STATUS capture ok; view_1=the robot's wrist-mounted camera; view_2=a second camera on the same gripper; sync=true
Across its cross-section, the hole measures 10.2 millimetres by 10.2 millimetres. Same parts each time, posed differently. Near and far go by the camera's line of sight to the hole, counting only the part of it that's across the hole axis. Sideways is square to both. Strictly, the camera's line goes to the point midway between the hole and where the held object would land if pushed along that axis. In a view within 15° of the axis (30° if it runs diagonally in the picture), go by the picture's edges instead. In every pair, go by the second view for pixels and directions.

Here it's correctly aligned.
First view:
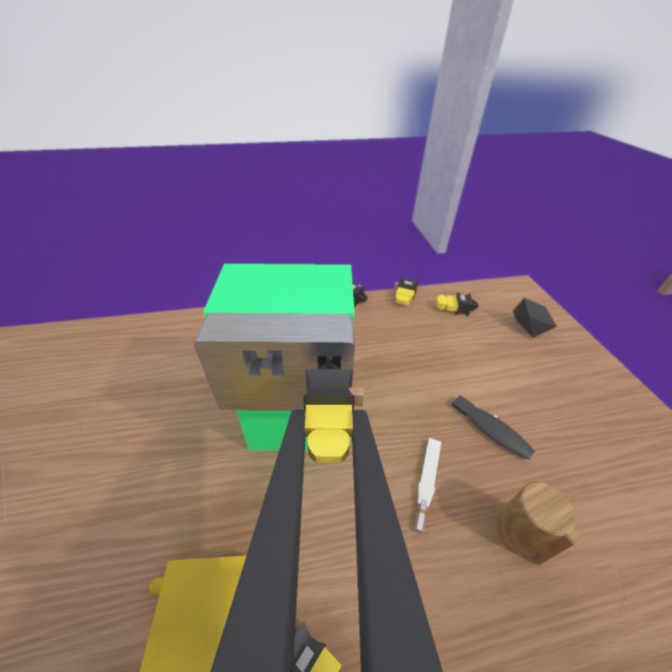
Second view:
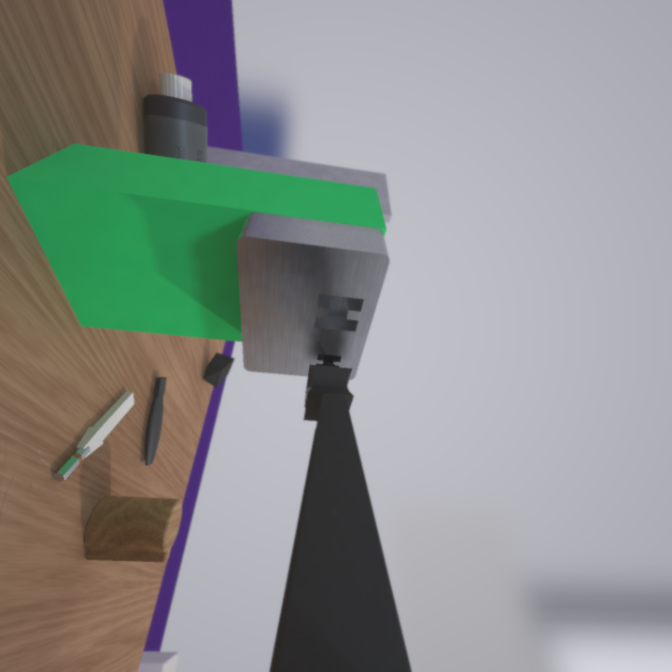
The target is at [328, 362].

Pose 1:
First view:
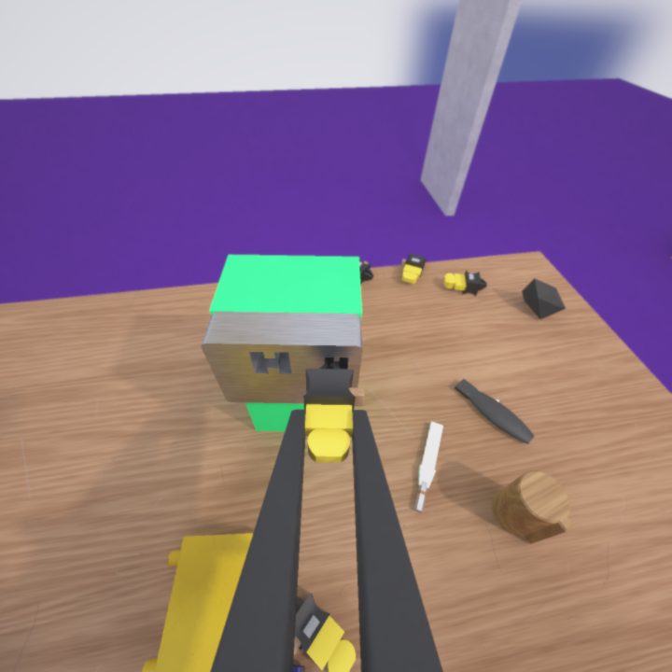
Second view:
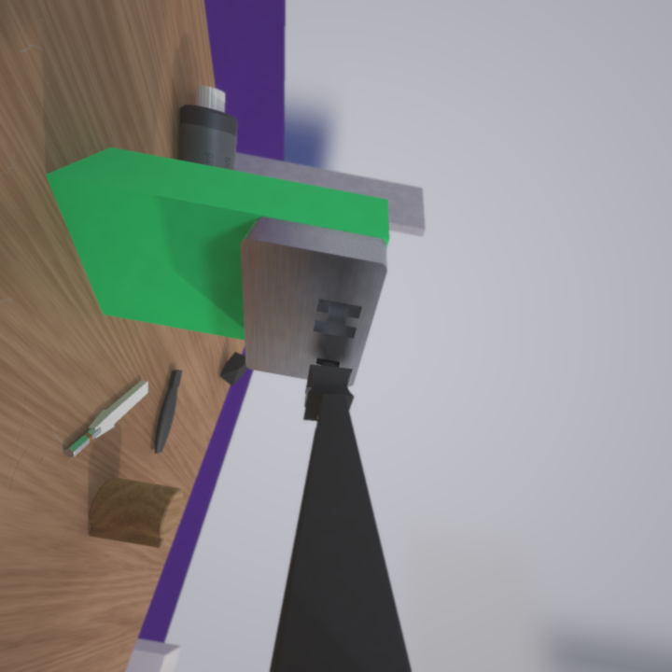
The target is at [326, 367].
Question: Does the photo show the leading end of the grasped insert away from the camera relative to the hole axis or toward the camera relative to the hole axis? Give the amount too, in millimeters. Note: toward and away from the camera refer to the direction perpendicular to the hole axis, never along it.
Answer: toward, 3.2 mm
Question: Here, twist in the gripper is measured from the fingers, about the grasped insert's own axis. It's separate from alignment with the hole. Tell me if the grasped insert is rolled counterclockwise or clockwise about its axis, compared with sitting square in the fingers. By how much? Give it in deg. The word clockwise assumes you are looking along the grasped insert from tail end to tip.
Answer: clockwise, 1°
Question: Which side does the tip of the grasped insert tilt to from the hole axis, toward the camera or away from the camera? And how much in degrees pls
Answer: toward, 1°

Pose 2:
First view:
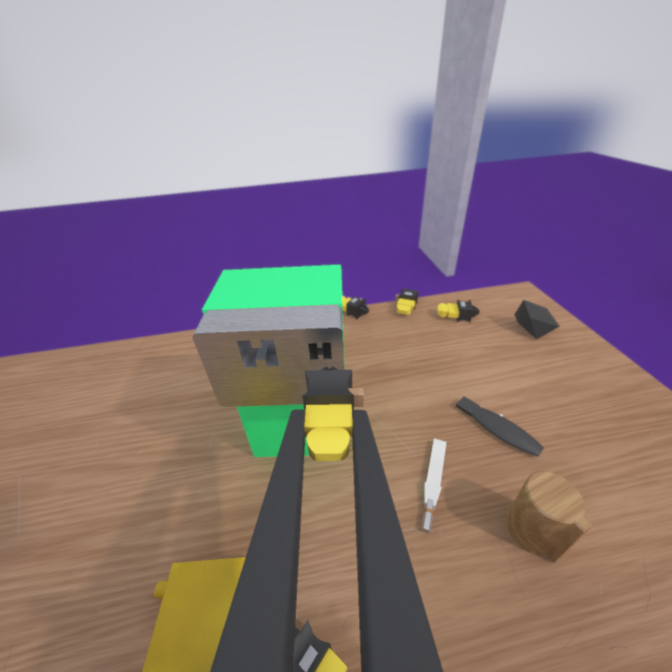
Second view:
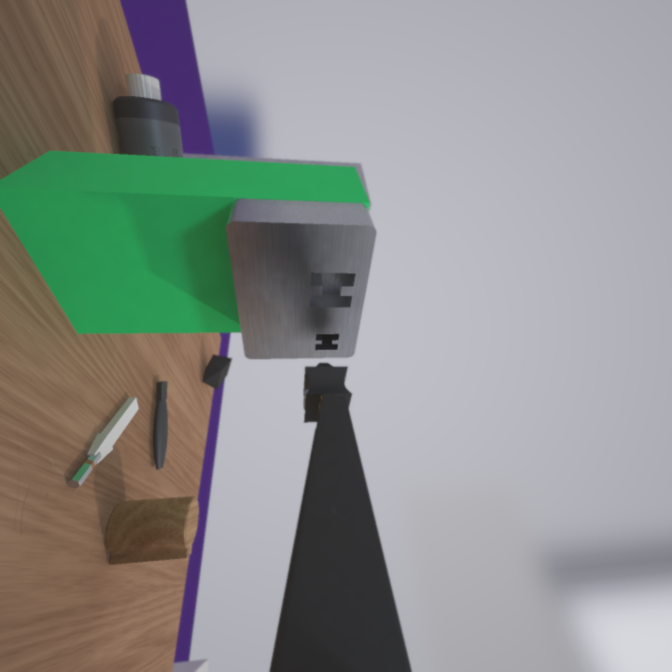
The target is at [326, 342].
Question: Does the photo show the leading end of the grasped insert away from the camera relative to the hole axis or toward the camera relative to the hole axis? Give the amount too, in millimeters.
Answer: away, 4.1 mm
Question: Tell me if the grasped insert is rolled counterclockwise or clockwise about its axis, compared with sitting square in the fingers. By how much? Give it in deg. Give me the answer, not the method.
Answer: counterclockwise, 3°
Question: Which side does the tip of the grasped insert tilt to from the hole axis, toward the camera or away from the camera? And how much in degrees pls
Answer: 0°

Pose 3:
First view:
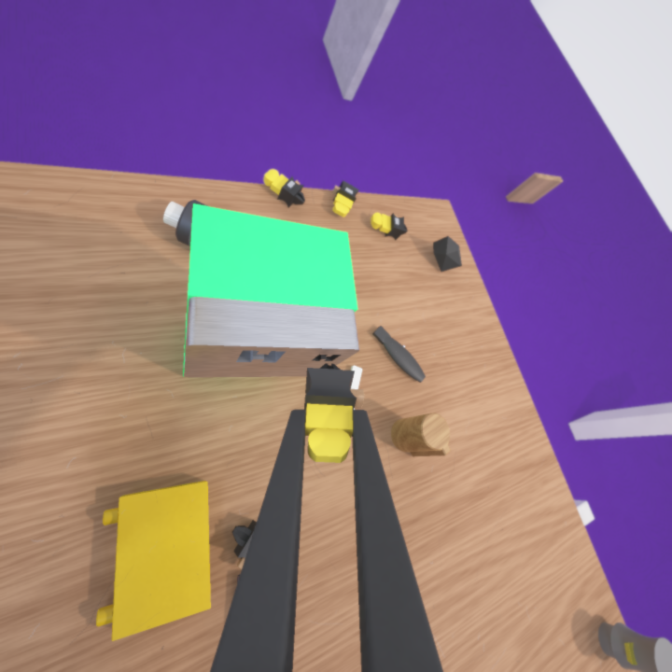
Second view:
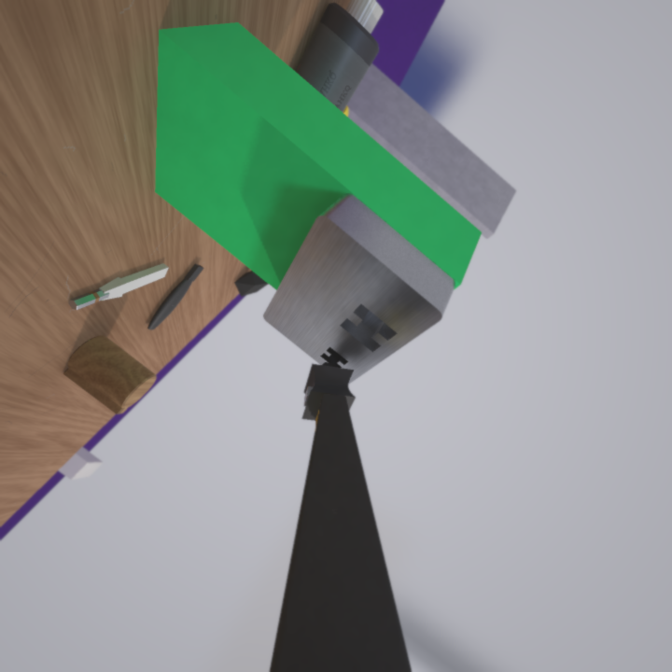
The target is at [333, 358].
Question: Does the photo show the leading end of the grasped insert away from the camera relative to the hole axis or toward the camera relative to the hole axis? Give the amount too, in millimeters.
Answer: away, 1.4 mm
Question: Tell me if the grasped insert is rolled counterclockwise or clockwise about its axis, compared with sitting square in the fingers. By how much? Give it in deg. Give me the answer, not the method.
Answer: clockwise, 5°
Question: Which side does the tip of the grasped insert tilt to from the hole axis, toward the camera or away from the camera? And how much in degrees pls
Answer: away, 13°

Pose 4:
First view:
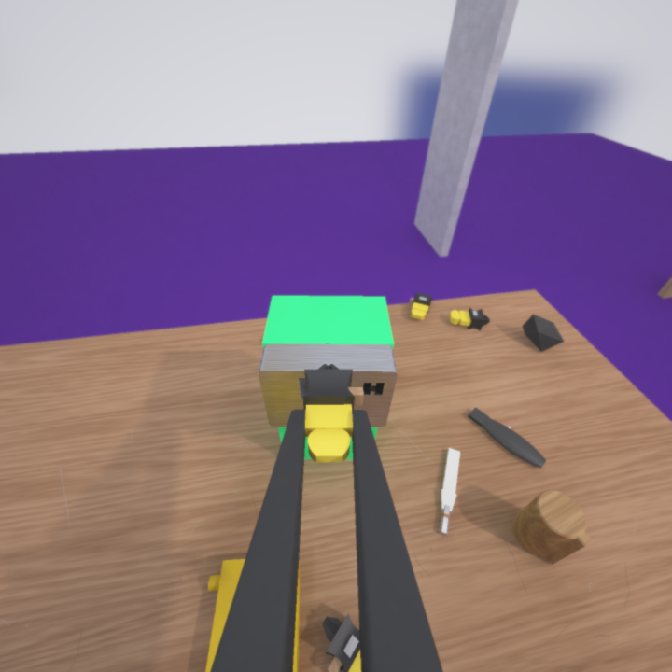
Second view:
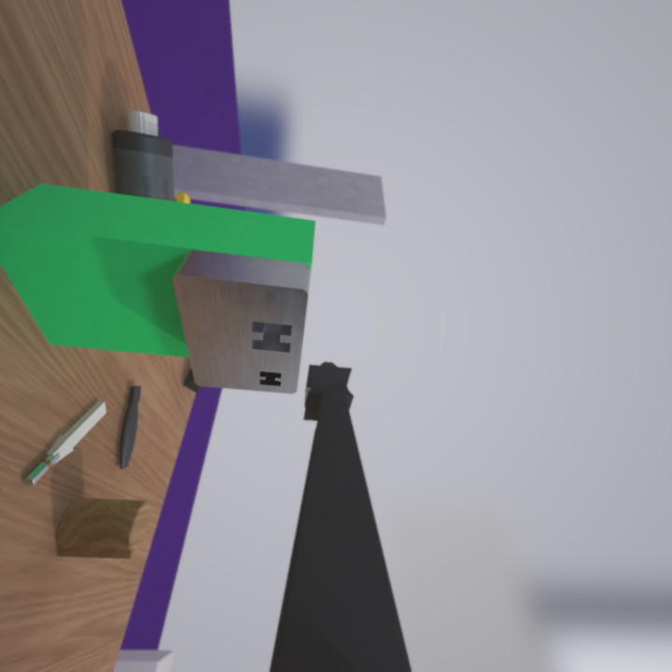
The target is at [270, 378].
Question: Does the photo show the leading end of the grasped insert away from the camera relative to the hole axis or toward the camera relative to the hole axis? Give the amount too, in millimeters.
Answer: toward, 23.0 mm
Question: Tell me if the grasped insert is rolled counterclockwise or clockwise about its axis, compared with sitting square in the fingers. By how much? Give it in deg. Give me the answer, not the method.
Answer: 0°
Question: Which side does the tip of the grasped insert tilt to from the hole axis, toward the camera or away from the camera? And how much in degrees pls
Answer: toward, 1°

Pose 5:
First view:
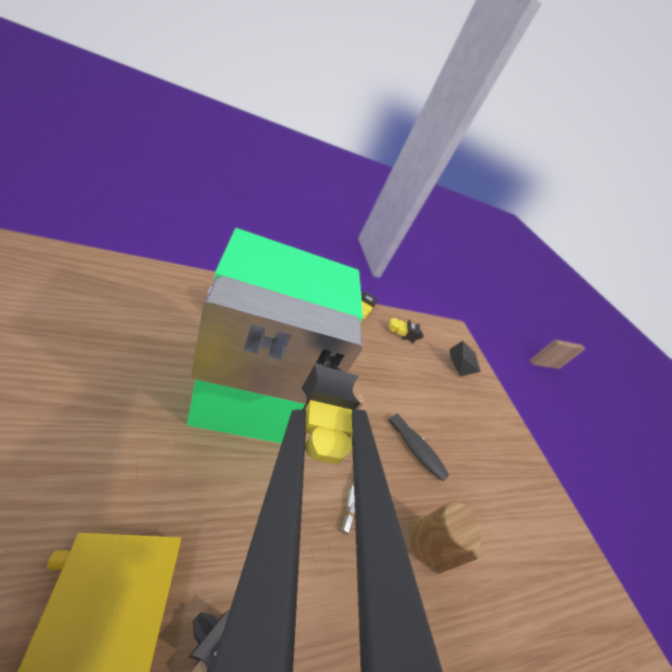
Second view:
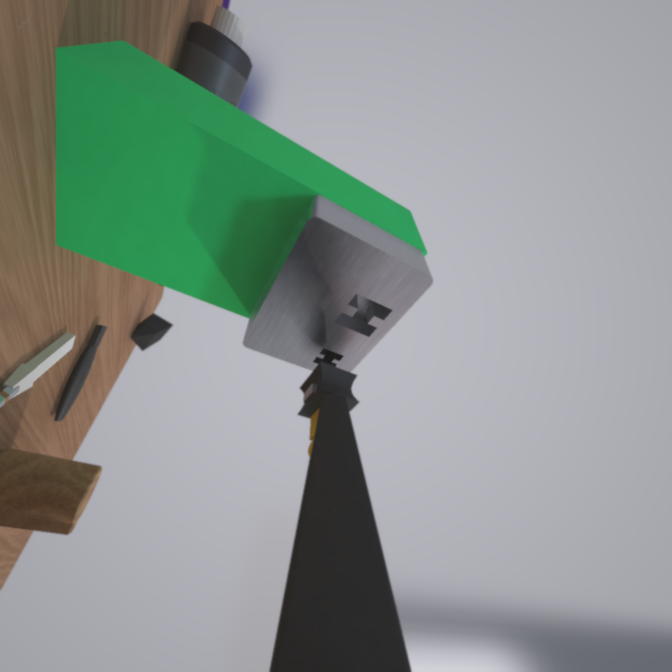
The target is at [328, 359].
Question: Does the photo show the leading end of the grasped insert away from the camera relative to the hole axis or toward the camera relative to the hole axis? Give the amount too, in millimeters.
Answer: 0.0 mm
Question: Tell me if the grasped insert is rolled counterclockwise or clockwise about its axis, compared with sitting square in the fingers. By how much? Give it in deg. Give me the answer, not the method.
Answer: clockwise, 21°
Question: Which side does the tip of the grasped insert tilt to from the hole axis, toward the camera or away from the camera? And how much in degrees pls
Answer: 0°
